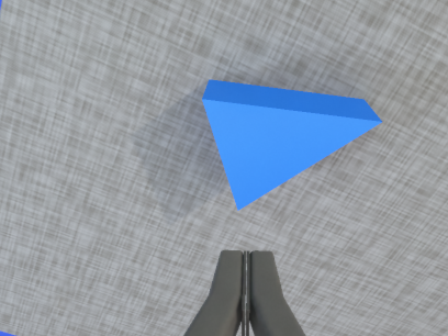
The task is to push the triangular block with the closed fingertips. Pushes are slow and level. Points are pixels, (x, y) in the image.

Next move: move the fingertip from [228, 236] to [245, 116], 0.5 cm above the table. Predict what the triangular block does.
It slides, and turns clockwise by about 25° (seen from above).
